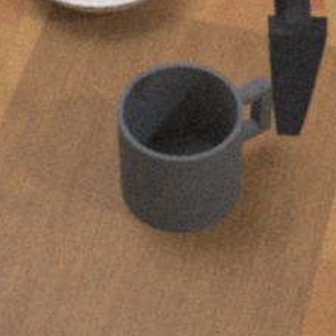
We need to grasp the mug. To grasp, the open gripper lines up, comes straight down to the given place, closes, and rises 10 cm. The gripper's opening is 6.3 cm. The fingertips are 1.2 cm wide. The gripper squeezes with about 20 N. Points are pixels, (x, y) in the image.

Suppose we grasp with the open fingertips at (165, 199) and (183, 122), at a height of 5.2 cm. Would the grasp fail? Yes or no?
No
